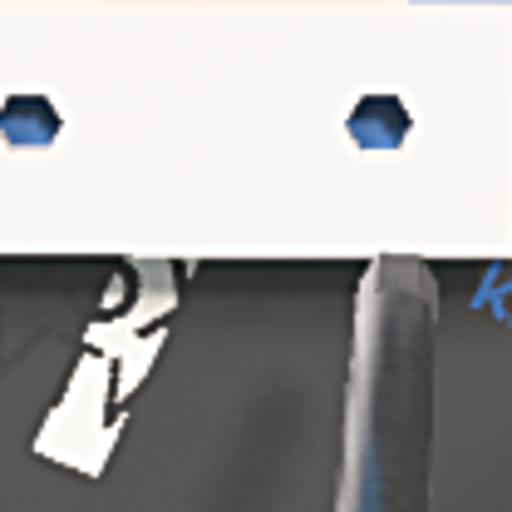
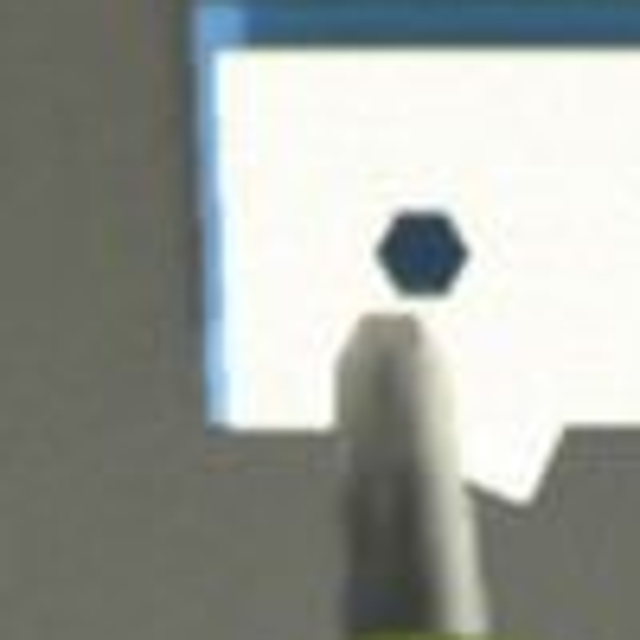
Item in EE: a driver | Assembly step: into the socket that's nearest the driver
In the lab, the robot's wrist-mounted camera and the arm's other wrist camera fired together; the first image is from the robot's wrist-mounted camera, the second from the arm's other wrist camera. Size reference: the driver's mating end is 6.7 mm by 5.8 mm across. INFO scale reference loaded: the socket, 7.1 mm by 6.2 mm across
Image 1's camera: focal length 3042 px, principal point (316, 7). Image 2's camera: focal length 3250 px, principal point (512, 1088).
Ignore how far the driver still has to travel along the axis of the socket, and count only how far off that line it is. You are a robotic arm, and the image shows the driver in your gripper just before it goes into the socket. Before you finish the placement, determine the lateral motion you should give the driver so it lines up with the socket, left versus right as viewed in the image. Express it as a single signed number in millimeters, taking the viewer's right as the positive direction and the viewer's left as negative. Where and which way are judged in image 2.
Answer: +1.3 mm
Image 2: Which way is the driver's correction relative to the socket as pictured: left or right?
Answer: Right
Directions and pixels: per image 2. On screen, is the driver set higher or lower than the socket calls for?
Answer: higher
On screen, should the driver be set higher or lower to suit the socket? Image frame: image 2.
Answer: lower
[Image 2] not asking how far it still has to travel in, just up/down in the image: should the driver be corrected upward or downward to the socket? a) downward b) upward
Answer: a
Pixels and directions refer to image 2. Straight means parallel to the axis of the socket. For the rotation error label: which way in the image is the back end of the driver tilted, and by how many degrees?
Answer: Right, 3°
